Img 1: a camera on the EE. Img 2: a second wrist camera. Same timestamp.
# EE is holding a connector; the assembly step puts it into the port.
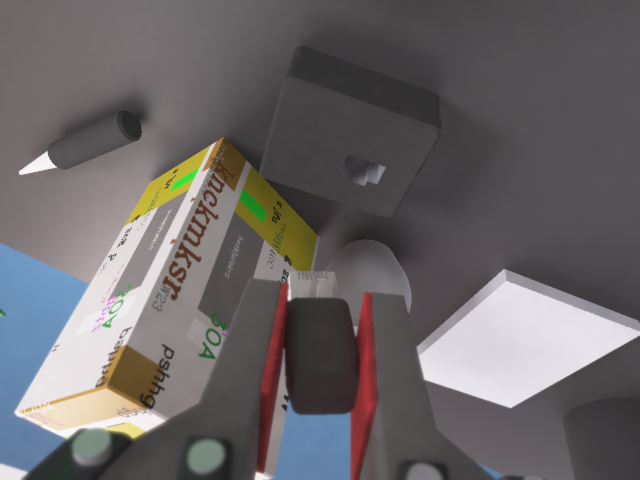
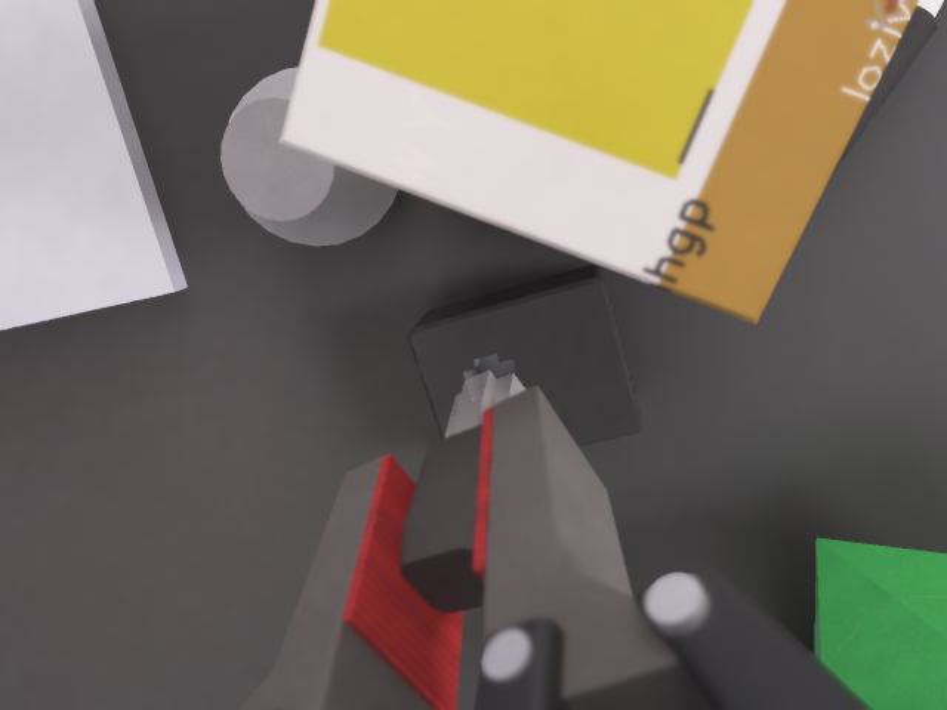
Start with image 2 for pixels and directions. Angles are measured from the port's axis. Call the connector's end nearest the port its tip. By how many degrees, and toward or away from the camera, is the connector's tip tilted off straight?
20 degrees, toward the camera.
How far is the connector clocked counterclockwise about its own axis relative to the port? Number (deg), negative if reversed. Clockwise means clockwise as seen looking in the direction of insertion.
+12
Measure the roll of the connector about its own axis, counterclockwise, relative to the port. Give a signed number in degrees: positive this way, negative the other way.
+12
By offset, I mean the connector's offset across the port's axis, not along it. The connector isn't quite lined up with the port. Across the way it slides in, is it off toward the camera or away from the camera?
toward
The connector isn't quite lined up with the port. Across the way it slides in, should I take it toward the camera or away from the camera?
away
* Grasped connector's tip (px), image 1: (310, 281)
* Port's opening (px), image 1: (362, 169)
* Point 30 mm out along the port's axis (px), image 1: (353, 240)
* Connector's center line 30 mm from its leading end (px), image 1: (321, 366)
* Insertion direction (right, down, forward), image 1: [0.14, -0.72, 0.68]
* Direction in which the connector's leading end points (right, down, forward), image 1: [-0.09, -0.51, 0.86]
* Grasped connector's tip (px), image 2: (494, 396)
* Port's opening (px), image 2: (492, 380)
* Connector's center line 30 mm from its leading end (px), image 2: (465, 536)
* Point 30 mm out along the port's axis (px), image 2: (474, 429)
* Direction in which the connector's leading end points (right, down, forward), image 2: [0.16, -0.59, 0.79]
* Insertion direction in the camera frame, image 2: [0.14, -0.28, 0.95]
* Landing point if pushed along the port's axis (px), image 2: (514, 337)
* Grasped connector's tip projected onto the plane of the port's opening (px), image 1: (330, 181)
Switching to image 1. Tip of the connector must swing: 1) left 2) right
2
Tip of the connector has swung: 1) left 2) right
1
